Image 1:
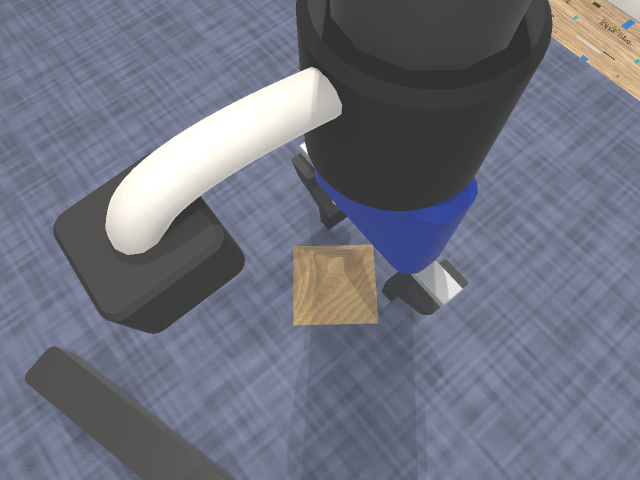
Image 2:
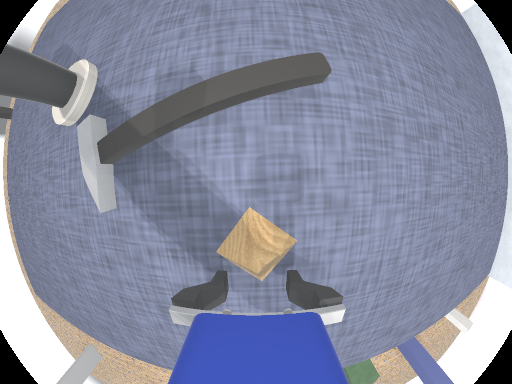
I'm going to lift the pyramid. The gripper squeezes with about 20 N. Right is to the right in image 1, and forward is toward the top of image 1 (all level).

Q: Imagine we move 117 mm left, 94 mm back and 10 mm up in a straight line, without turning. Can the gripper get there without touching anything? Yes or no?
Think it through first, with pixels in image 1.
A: Path of the gripper's tip: (366, 250) to (136, 422)
Height above the table: 15 mm to 25 mm
Nothing is in the way.
Answer: Yes
